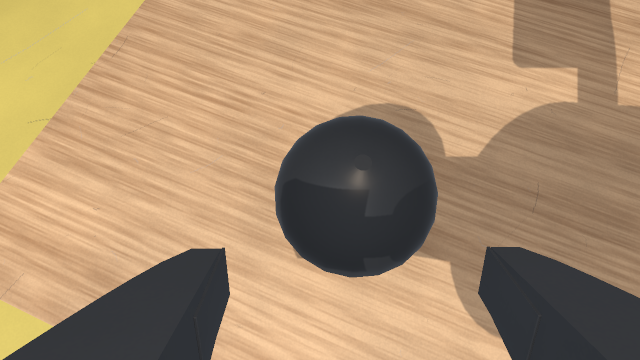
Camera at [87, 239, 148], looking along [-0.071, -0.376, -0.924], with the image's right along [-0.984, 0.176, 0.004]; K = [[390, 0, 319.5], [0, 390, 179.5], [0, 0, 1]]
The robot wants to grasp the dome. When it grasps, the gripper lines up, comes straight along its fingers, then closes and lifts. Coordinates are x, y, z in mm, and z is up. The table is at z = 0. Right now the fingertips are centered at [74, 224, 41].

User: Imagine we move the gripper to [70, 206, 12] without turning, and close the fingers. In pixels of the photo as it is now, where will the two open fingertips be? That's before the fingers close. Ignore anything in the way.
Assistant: [251, 233] and [443, 232]

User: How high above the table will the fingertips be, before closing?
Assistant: 12 mm

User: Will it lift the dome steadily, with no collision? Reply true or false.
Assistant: false

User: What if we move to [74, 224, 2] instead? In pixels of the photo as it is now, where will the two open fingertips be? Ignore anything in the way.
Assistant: [250, 289] and [440, 288]

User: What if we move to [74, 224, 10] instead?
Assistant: [247, 286] and [446, 285]

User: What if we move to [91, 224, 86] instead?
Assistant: [61, 243] and [489, 242]

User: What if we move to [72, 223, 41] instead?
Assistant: [233, 267] and [486, 266]

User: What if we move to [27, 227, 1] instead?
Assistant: [378, 276] and [563, 275]
